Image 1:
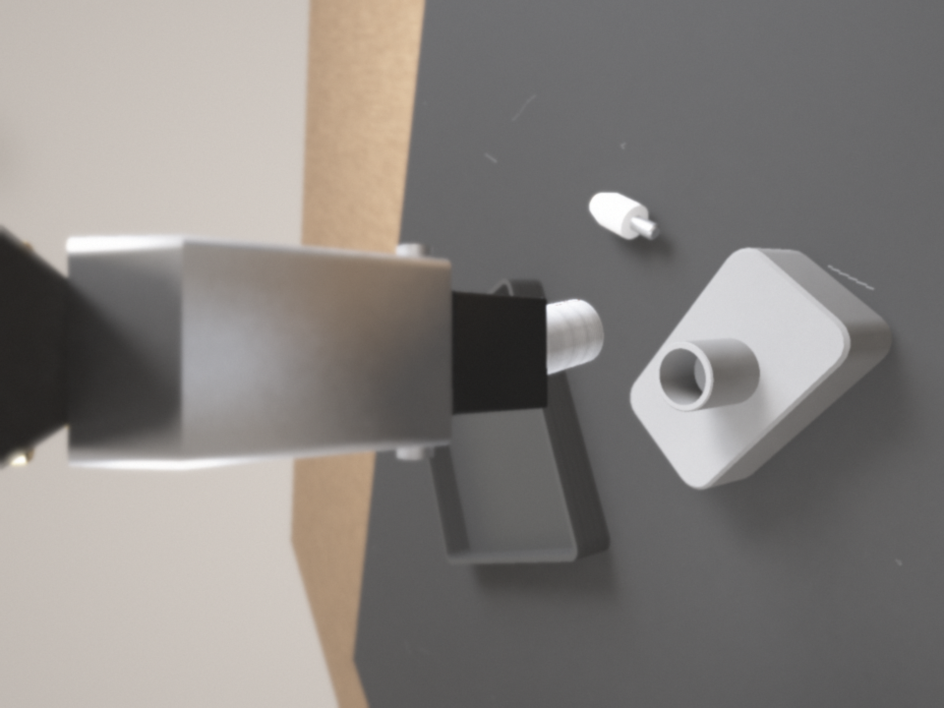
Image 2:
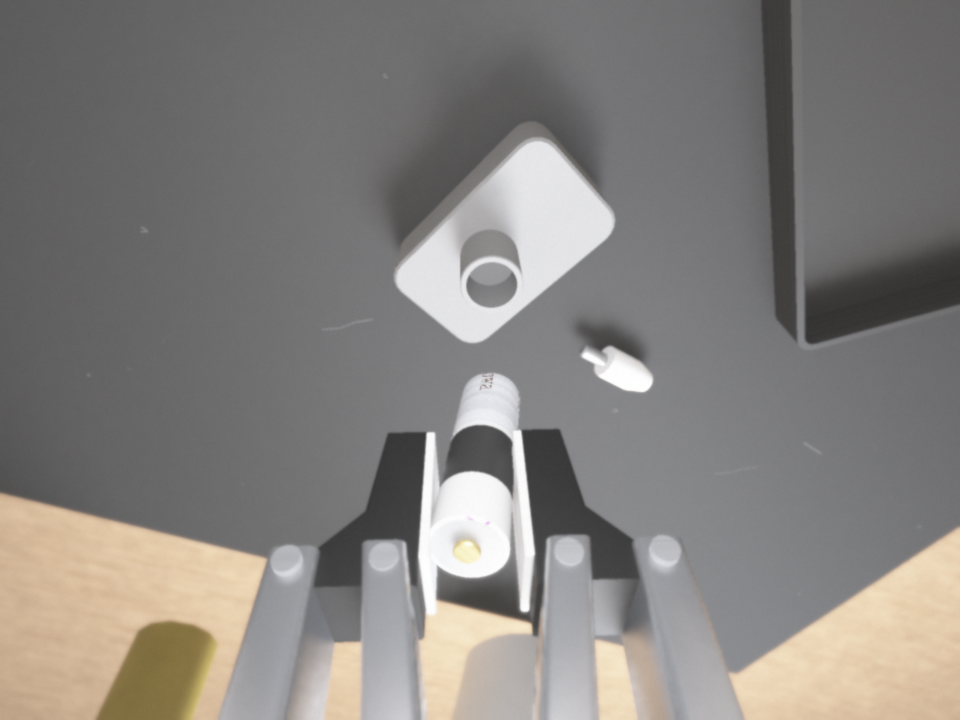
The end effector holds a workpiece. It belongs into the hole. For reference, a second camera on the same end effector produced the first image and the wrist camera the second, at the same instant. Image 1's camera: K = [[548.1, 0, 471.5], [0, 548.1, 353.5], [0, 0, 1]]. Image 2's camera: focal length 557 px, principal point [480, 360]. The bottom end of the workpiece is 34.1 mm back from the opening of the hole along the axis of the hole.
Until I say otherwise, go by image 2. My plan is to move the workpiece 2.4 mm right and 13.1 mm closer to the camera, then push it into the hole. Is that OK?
Not yet. Tilt the workpiece's rear end 6 degrees right and 9 degrees farther from the camera, pivoting on its tip. Then make that move, and push it straight in.
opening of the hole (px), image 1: [681, 376]
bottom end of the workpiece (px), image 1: [579, 330]
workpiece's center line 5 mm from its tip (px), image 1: [564, 335]
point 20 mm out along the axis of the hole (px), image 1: [624, 383]
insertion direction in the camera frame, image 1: [0.87, -0.06, 0.48]
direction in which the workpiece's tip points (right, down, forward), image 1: [0.79, -0.20, 0.57]
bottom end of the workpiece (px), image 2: [491, 397]
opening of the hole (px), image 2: [491, 285]
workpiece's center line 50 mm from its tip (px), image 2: [467, 548]
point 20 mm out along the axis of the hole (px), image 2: [494, 322]
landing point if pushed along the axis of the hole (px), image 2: [486, 325]
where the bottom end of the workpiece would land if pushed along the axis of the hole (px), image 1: [683, 325]
